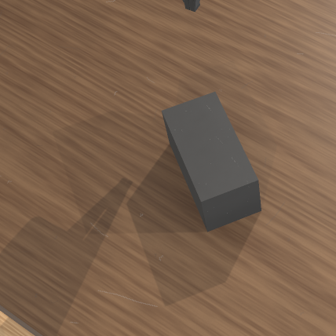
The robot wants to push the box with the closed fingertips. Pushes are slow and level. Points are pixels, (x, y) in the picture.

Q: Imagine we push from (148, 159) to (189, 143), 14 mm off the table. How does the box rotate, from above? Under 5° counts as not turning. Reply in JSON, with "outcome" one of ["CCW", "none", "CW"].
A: {"outcome": "CW"}
